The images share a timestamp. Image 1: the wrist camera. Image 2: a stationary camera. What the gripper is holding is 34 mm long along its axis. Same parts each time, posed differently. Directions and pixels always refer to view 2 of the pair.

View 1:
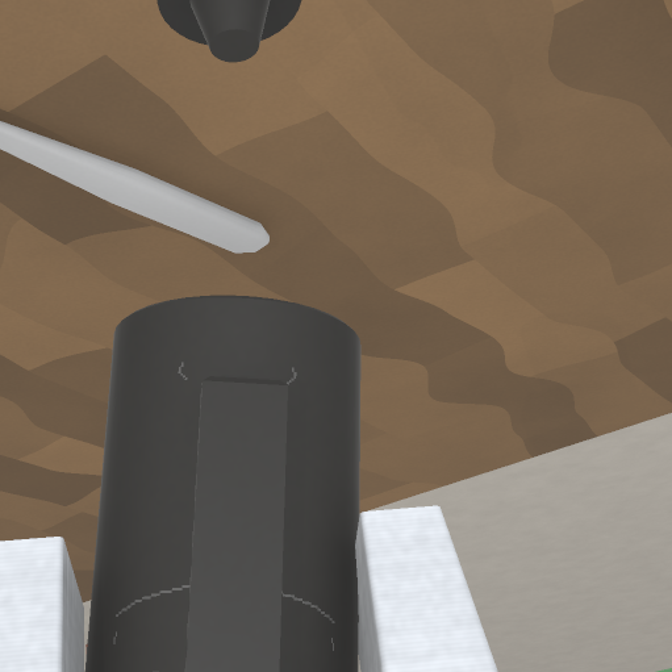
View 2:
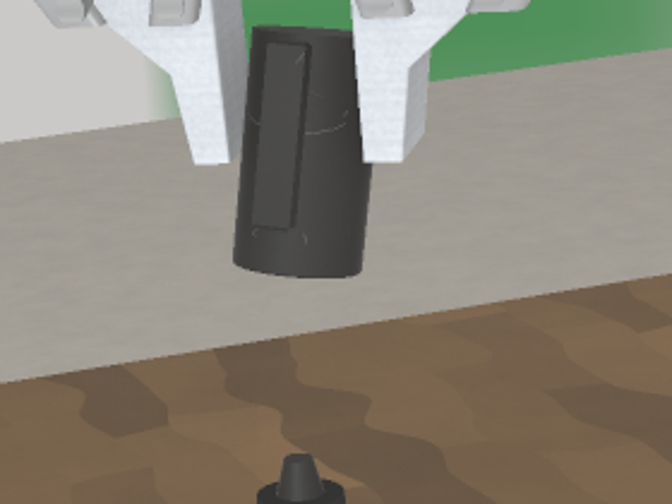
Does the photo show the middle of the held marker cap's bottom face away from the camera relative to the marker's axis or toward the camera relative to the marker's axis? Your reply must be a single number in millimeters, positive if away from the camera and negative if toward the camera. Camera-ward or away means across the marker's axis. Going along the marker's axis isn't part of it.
-1.2

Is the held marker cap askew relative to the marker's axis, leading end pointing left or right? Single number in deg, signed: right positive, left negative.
-9

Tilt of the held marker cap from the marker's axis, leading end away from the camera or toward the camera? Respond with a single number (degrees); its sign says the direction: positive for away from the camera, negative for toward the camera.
-5

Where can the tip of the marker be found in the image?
[298, 457]

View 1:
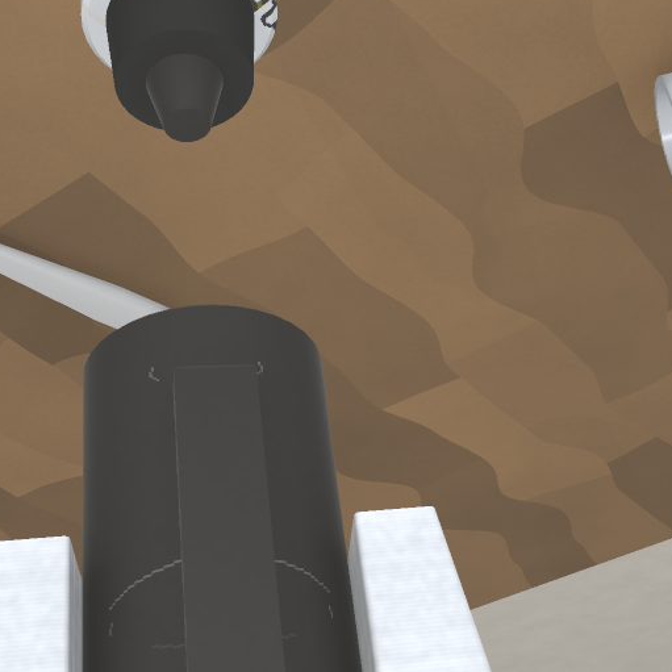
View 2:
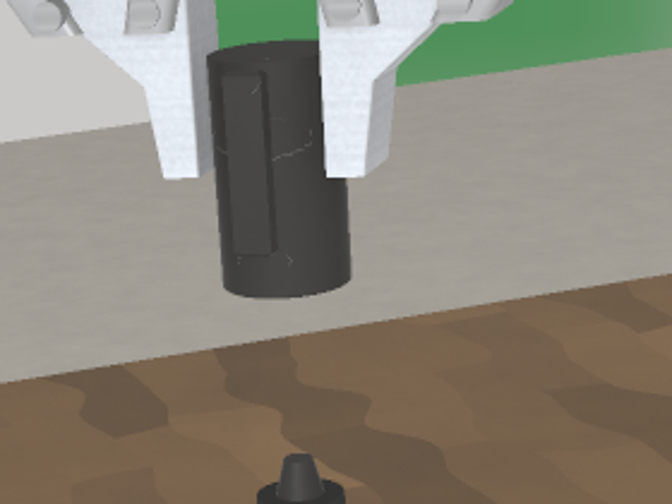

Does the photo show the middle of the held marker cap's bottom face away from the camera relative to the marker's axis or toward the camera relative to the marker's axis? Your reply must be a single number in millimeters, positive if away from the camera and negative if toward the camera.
0.0

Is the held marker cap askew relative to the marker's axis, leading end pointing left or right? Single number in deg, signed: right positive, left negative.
0

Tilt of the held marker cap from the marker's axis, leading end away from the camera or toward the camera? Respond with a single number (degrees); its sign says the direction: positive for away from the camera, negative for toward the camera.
0

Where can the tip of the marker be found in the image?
[298, 457]
